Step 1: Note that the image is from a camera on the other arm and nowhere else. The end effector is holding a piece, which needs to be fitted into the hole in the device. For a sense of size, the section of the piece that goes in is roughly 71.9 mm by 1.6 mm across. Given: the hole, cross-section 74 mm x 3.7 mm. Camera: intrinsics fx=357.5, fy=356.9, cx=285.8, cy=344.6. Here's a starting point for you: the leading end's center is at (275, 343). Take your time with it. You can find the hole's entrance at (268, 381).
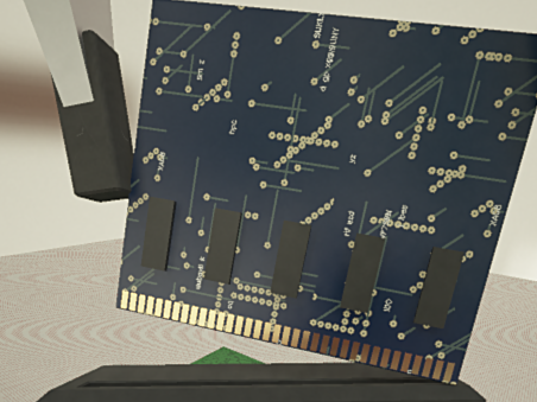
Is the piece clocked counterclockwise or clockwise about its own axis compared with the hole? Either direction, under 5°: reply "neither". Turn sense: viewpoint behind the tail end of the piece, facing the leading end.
Clockwise
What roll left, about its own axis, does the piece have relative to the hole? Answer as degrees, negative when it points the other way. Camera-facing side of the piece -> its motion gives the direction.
10.5
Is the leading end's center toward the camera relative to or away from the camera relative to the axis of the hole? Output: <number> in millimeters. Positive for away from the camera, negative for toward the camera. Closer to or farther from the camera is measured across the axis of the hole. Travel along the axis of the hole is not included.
2.8
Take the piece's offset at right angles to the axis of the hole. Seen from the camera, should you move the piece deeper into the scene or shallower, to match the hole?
Shallower
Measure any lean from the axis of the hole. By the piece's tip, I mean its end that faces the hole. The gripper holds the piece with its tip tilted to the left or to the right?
The tip is tilted to the left.
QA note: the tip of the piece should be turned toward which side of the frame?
Right
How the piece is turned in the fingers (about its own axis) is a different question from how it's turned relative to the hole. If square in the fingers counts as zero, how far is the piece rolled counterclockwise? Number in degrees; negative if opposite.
0.6
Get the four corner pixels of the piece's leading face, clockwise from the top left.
(121, 309), (125, 309), (446, 381), (448, 383)
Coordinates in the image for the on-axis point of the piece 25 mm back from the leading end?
(299, 219)
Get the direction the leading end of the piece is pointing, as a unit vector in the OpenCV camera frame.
[-0.20, 0.97, 0.16]
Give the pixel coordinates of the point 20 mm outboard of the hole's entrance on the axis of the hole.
(266, 281)
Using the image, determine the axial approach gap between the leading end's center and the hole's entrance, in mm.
7.3 mm
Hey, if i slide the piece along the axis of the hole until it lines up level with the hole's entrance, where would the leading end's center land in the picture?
(275, 378)
